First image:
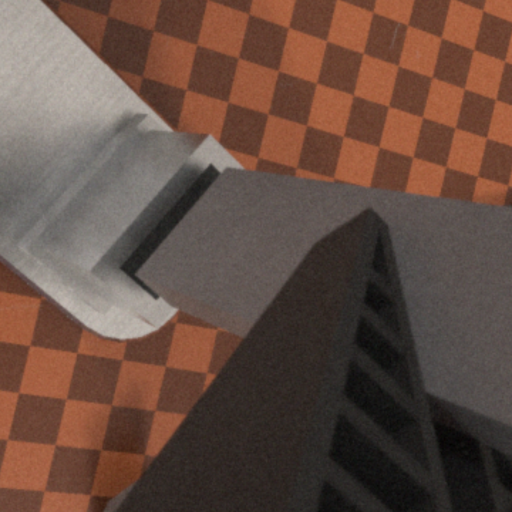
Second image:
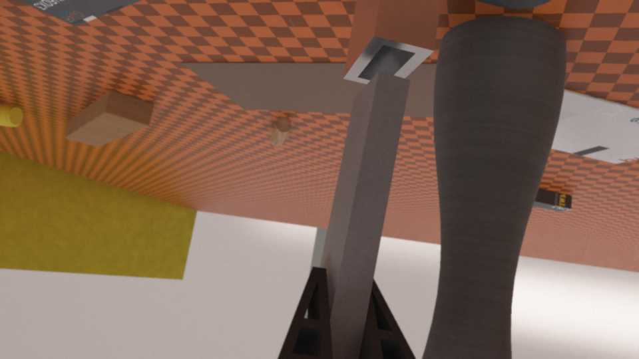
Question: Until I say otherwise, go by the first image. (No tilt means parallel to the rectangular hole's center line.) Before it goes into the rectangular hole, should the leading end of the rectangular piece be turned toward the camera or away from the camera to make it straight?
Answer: away
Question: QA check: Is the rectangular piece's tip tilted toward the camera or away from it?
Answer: The tip is tilted 2° toward the camera.
